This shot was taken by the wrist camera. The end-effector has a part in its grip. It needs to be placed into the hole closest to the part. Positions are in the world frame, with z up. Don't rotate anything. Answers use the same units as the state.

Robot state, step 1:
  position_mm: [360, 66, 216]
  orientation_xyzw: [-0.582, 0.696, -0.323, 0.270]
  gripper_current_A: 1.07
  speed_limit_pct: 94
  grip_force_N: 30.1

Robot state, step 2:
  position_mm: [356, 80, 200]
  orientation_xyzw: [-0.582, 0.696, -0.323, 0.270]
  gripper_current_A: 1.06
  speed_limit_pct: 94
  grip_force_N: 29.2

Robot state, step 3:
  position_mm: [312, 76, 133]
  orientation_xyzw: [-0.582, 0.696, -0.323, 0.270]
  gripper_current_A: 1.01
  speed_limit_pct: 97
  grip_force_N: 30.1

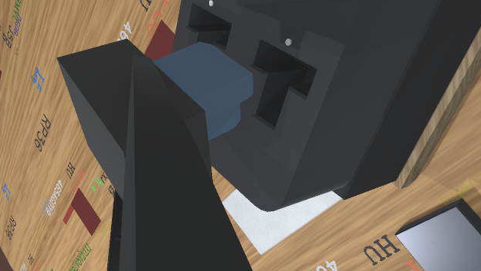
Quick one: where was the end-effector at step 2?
[356, 80, 200]

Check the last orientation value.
[-0.582, 0.696, -0.323, 0.270]
